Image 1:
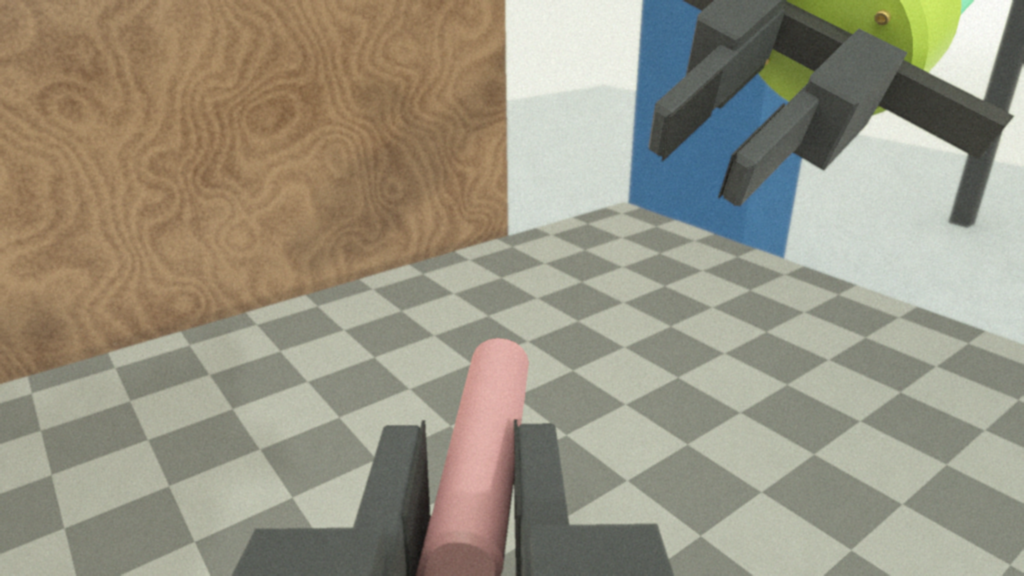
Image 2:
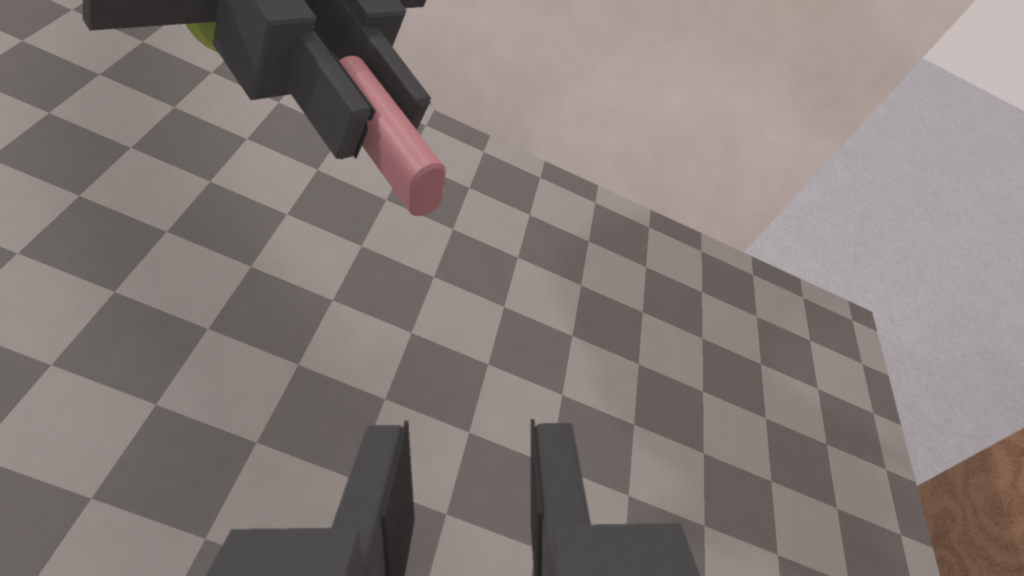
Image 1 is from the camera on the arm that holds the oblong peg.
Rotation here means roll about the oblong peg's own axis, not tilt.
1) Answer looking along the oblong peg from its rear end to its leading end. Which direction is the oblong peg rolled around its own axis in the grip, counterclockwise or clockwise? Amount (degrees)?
Clockwise, 14.1°
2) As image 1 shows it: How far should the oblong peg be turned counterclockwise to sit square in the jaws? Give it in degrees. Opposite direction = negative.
14.1
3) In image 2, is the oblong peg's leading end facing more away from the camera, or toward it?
Toward
